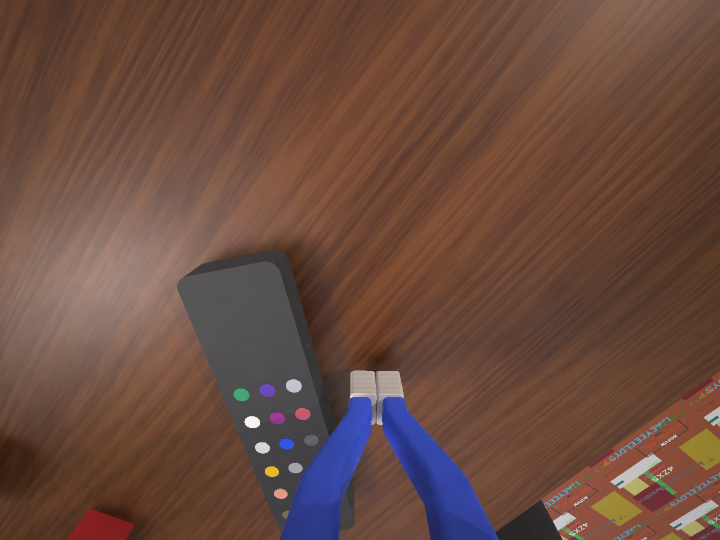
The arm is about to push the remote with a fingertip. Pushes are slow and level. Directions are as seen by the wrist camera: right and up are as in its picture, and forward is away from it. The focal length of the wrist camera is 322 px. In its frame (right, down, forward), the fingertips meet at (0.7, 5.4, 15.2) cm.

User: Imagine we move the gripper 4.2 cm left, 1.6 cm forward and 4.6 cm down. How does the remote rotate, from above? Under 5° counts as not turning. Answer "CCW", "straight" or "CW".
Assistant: CW

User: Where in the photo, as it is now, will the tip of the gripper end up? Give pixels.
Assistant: (292, 462)
